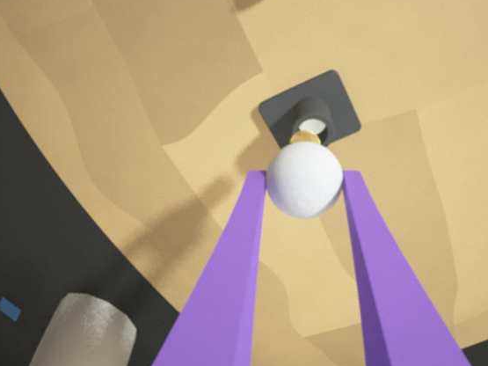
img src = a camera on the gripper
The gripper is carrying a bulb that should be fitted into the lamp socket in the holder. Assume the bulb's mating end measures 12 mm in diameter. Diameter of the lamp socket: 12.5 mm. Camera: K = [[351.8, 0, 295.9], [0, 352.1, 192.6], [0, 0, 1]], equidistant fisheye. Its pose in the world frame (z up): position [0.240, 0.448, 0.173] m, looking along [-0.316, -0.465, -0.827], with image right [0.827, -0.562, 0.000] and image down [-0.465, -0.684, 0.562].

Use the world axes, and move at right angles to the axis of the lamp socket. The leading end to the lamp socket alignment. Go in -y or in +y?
-y
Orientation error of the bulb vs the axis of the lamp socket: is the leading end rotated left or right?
right
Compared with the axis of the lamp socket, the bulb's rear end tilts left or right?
left
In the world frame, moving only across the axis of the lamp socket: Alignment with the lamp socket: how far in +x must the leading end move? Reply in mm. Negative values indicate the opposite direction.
3.0
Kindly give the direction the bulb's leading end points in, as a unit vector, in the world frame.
[0.02, -0.02, -1.00]
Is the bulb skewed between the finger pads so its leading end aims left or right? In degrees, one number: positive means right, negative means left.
1.6
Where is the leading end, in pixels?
[304, 143]
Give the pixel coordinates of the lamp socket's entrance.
[313, 133]
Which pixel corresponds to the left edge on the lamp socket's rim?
[297, 134]
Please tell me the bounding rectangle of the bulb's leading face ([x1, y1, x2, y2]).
[290, 129, 319, 156]
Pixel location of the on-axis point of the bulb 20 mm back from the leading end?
[304, 169]
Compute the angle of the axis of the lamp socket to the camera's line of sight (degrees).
24.6°
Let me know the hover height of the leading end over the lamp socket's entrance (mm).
9.0 mm
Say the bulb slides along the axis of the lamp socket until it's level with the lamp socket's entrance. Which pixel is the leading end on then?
[304, 133]
